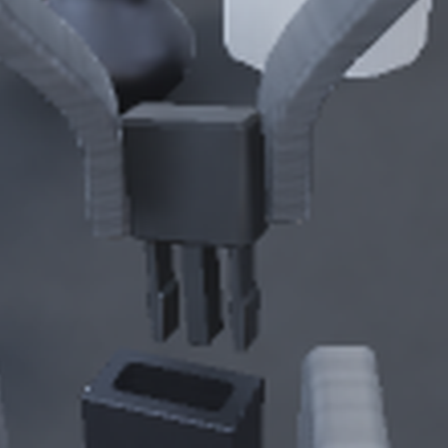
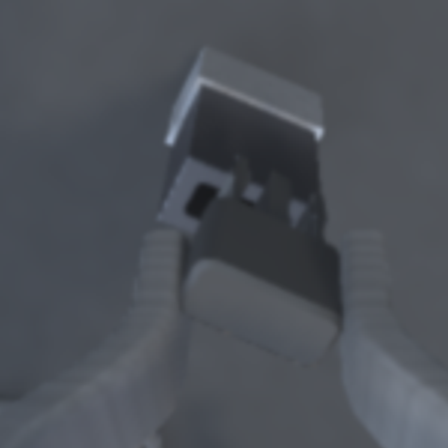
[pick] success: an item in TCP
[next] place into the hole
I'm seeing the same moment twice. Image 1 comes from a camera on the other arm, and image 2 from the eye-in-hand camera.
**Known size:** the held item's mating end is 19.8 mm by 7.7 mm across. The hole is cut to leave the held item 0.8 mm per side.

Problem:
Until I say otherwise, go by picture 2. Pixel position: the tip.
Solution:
x=273, y=191
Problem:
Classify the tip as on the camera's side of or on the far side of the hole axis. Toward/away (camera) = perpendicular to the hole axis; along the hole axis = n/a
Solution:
Camera's side
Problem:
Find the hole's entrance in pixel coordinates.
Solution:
x=238, y=216
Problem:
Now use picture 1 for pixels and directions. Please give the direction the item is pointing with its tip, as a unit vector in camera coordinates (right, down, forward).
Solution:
[0.07, 0.88, 0.47]
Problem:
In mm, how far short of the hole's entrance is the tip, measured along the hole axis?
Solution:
3.9 mm
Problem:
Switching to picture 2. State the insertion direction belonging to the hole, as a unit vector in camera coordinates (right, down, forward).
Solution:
[-0.02, -0.65, 0.76]
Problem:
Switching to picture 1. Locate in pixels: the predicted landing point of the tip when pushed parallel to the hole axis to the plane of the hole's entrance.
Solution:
x=206, y=355
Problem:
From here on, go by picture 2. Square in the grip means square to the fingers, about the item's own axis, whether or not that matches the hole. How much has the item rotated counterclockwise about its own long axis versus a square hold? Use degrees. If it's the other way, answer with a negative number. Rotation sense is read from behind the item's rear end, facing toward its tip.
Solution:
-28
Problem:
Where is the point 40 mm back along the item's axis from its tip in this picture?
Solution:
x=261, y=311
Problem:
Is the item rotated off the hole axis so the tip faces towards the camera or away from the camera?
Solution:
Away
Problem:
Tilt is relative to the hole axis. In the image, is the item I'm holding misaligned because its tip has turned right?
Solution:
Yes
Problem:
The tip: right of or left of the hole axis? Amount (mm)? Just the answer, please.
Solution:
Right, 6.5 mm
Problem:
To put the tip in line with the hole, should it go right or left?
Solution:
Left
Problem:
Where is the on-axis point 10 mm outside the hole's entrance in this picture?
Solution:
x=236, y=247
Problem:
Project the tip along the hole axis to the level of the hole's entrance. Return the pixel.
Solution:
x=273, y=179
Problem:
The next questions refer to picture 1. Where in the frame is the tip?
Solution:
x=206, y=338
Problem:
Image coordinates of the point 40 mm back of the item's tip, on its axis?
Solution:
x=190, y=124
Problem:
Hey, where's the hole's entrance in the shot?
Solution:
x=173, y=386
